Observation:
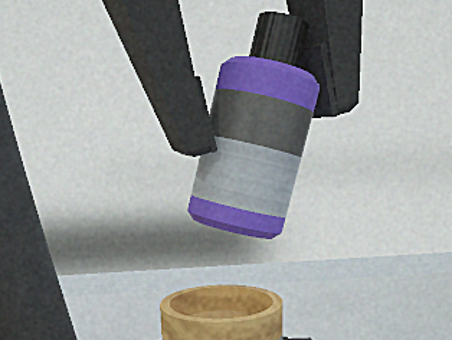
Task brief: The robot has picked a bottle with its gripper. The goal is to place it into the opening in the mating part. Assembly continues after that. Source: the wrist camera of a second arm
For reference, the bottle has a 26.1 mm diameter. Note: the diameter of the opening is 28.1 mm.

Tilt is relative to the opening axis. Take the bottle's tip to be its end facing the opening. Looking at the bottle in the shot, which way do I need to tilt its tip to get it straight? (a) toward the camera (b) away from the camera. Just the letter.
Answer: b
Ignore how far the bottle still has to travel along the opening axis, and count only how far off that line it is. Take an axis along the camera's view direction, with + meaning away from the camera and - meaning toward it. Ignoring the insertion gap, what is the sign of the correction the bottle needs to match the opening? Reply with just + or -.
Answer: -
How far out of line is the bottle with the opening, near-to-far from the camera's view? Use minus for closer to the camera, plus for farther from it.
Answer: +4.3 mm
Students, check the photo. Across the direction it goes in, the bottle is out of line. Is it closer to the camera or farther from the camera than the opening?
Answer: Farther
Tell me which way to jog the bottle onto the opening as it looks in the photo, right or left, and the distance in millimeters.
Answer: Left, 3.7 millimeters
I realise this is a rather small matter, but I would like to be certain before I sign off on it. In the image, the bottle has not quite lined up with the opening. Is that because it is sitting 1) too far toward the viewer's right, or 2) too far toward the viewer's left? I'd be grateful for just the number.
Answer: 1
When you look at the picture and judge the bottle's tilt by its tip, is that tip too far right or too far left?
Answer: The tip is too far left.
